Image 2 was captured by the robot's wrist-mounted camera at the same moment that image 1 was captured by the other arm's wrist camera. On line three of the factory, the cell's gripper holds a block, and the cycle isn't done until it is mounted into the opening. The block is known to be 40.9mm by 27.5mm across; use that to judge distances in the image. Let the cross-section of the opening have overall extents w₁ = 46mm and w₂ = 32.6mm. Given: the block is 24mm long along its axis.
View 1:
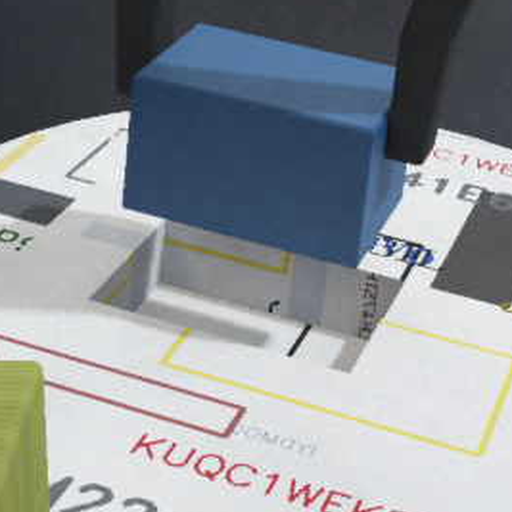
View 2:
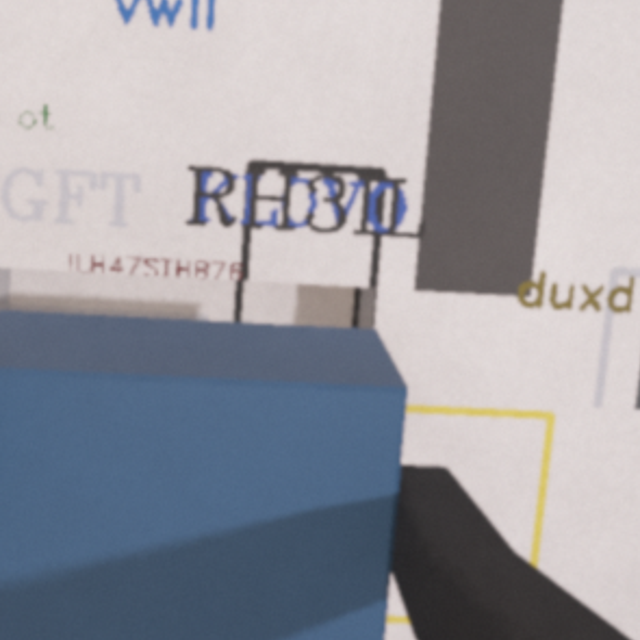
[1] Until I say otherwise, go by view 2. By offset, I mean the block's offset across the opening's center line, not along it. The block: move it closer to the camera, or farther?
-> Farther

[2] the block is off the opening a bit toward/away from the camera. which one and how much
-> toward, 1.1 mm

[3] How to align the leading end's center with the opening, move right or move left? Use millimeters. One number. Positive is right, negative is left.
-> -0.6

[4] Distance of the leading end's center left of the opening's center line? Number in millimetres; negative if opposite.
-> -0.6

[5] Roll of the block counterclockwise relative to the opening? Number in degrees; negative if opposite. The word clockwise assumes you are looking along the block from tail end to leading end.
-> 0
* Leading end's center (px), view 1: [265, 204]
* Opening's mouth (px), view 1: [250, 289]
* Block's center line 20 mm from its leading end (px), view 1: [277, 96]
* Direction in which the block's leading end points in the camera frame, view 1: [-0.11, 0.96, 0.25]
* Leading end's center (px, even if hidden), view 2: [184, 438]
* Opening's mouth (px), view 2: [180, 406]
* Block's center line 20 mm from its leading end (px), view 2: [180, 502]
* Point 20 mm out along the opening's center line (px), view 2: [177, 459]
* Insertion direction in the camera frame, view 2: [-0.06, -0.23, 0.97]
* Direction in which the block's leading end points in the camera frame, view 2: [-0.06, -0.23, 0.97]
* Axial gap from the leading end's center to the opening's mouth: 15.8 mm
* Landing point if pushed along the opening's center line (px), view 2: [186, 398]
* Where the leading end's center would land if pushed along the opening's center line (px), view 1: [256, 287]
